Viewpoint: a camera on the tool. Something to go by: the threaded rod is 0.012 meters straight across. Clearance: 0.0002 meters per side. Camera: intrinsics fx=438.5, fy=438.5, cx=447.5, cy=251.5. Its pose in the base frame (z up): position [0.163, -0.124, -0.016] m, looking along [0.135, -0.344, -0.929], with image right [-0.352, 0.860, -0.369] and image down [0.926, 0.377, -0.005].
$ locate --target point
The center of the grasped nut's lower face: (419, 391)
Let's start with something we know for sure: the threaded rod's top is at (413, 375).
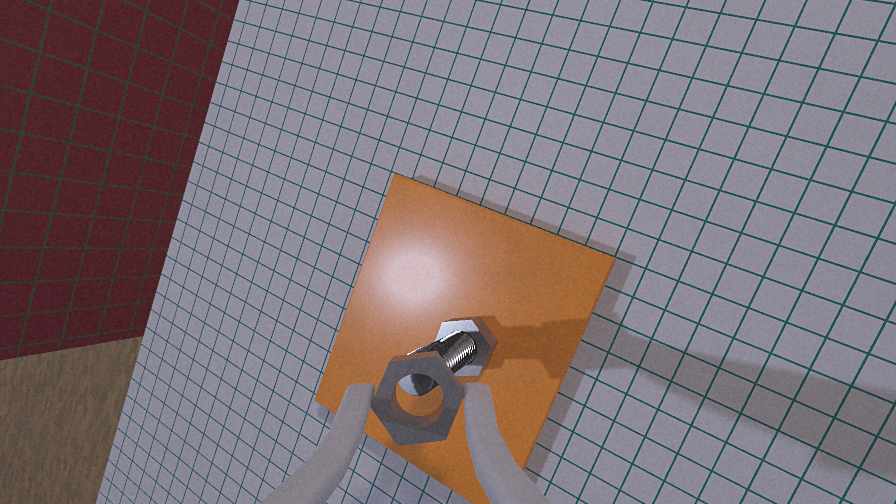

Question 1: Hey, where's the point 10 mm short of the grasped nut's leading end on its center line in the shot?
(417, 400)
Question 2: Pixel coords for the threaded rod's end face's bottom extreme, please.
(413, 396)
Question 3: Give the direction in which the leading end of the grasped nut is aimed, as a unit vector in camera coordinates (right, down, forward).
[0.00, 0.10, 1.00]
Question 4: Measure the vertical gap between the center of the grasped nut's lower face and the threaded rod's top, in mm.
5.8 mm
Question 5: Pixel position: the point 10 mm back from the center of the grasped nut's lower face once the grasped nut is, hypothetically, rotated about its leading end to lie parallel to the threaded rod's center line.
(401, 403)
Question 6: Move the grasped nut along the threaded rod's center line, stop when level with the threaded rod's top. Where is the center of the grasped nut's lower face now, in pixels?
(429, 384)
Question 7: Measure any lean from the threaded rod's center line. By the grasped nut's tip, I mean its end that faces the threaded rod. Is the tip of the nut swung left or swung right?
It's swung left.
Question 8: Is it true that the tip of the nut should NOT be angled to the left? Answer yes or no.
yes
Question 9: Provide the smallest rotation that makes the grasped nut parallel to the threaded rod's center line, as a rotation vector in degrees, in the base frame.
[18, 13, 0]
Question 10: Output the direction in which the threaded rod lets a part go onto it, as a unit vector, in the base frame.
[0.00, 0.00, -1.00]
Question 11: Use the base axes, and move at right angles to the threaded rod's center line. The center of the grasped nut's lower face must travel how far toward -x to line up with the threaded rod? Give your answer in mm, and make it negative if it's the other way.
0.3
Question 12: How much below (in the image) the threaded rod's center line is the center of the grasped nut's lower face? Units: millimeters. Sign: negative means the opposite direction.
2.1
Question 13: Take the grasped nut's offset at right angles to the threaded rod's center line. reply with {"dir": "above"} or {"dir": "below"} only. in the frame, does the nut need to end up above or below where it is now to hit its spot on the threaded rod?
{"dir": "above"}
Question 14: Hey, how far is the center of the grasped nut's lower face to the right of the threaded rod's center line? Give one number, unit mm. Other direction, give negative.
4.5
